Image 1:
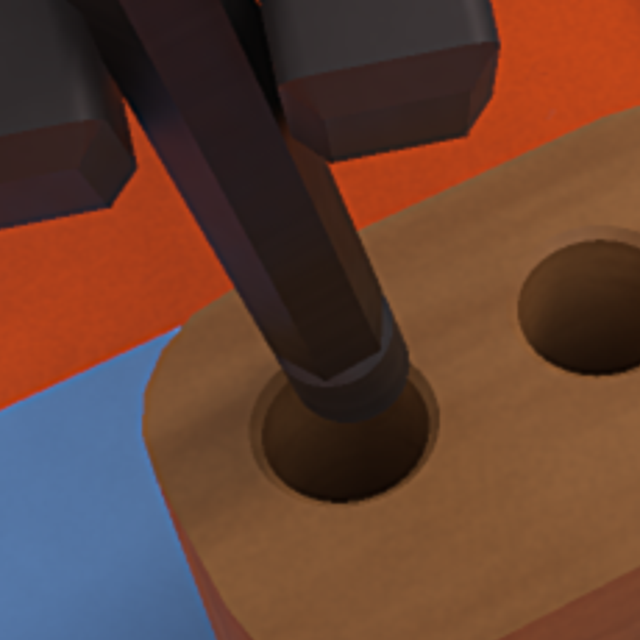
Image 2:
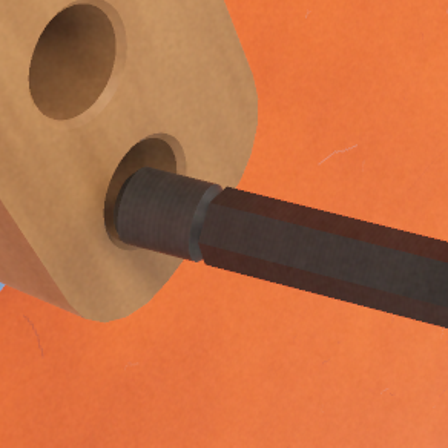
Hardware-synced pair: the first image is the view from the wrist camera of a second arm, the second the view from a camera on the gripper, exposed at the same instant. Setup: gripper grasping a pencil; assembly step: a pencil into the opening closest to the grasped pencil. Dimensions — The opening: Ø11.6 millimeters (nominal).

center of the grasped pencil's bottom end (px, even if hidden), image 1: (352,370)
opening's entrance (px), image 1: (344,424)
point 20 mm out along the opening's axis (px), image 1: (305,260)
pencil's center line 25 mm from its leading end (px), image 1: (284,236)
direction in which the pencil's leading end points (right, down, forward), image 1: [0.03, 0.31, 0.95]
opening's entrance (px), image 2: (146,191)
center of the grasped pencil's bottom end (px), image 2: (128,202)
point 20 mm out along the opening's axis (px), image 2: (301,248)
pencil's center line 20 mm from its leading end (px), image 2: (307,248)
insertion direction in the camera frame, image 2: [-0.88, -0.25, 0.40]
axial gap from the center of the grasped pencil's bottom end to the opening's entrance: 0.9 mm
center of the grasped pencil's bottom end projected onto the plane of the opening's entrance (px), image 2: (122,200)
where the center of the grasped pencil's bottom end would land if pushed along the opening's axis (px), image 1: (354,377)
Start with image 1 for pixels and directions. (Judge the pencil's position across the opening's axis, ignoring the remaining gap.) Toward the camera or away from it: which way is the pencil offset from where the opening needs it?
Away
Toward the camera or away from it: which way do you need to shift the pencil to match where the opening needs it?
Toward
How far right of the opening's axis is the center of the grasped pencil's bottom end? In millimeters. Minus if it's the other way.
1.4
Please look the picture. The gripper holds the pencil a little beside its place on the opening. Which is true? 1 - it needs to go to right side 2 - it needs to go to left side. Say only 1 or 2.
2
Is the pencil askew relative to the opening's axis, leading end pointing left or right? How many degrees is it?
5 degrees right
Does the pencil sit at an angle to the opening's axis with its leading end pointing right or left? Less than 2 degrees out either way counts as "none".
right
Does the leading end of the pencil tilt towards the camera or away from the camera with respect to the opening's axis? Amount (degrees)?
12 degrees away
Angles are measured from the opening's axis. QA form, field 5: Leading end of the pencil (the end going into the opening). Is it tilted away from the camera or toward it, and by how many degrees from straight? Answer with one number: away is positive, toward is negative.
12°
